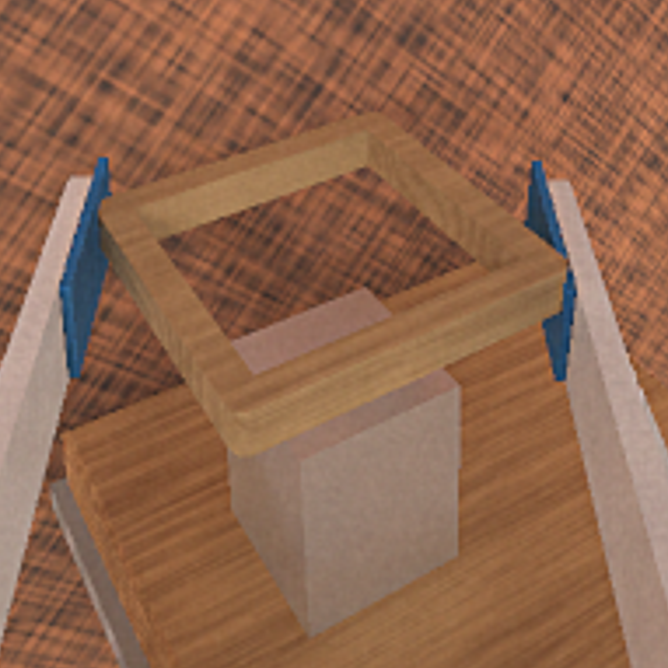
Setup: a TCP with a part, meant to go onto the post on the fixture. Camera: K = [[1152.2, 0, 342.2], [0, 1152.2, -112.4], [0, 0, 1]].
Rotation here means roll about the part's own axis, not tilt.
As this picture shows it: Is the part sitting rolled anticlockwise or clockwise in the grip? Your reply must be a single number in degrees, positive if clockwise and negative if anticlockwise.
-29.6

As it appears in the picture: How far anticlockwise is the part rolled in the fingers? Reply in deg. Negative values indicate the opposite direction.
29.6

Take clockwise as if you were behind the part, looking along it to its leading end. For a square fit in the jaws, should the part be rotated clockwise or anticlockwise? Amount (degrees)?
29.6° clockwise
